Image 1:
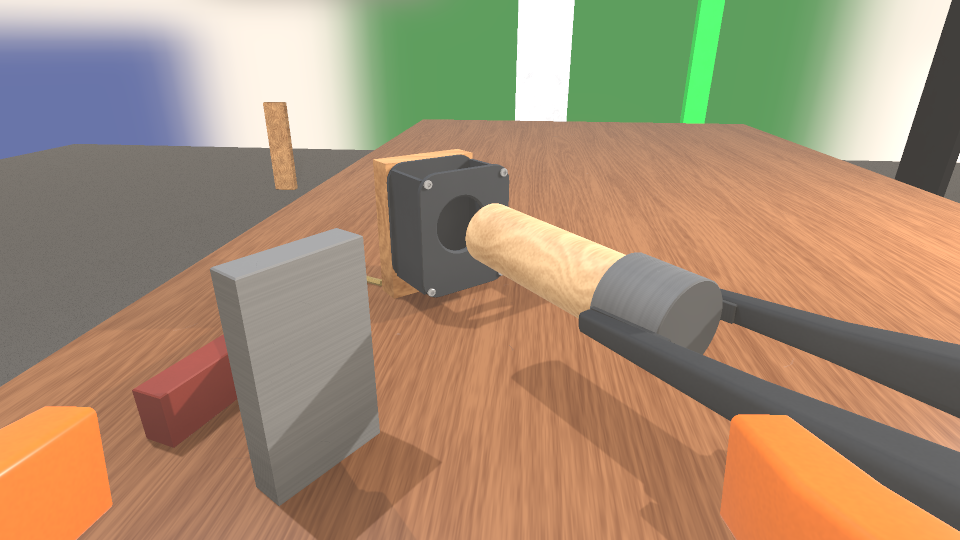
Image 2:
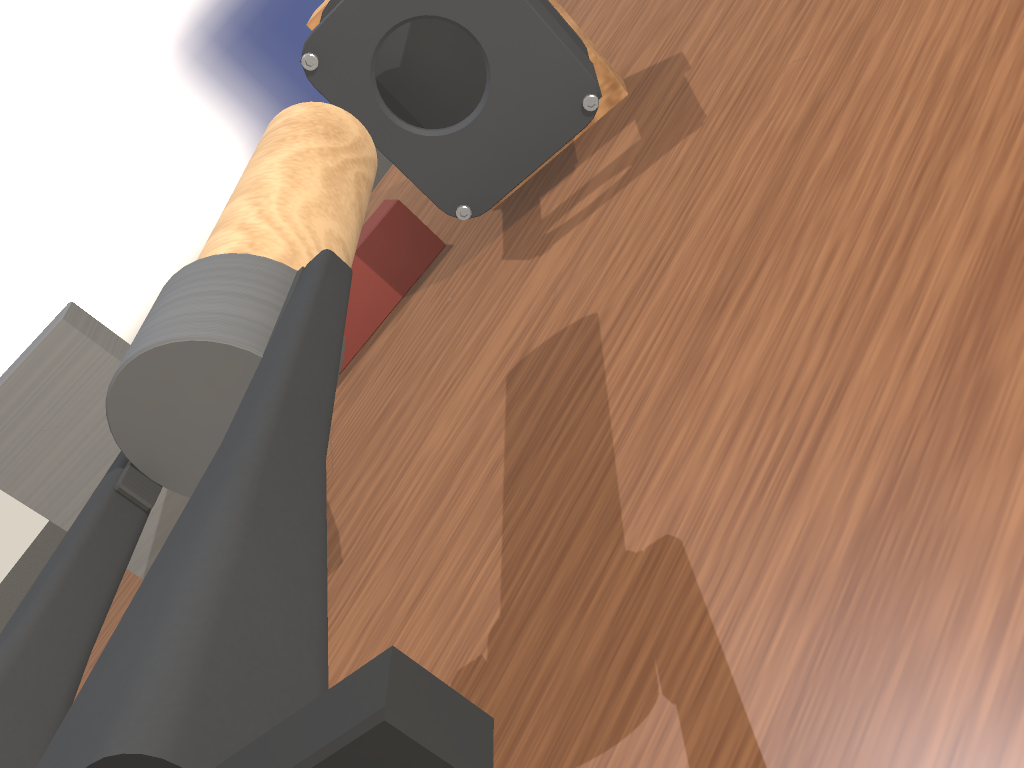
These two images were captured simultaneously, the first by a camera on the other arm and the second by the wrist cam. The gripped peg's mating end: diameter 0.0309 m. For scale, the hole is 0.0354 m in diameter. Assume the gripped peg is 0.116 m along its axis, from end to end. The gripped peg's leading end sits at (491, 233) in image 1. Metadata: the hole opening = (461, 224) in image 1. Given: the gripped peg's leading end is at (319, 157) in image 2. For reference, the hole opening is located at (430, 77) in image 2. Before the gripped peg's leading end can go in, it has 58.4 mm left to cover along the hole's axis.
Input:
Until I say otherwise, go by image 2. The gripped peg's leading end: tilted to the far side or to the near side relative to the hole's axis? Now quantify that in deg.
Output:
Near side, 2 deg
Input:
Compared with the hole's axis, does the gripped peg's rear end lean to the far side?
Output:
Yes
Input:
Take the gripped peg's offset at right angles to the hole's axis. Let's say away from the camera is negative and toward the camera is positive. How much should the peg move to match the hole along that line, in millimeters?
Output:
+12.3 mm
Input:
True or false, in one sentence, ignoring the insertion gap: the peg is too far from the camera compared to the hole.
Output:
True, it is too far from the camera.
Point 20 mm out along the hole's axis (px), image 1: (480, 233)
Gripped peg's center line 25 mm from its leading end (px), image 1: (522, 248)
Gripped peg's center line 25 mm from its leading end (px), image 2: (303, 198)
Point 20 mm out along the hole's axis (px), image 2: (426, 98)
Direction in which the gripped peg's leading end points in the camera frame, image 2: [0.00, -0.59, 0.81]
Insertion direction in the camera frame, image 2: [-0.01, -0.56, 0.83]
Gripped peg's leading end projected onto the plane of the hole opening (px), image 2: (346, 89)
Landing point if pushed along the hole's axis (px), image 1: (430, 206)
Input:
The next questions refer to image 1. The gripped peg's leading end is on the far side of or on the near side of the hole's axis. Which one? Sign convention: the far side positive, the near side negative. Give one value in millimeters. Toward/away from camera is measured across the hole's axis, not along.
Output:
-26.8
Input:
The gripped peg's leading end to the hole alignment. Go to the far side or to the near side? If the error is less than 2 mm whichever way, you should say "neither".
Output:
Far side
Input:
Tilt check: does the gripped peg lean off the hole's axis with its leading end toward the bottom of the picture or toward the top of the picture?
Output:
Up
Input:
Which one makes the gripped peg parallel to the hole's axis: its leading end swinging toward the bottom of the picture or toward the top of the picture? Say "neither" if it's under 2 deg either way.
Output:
neither
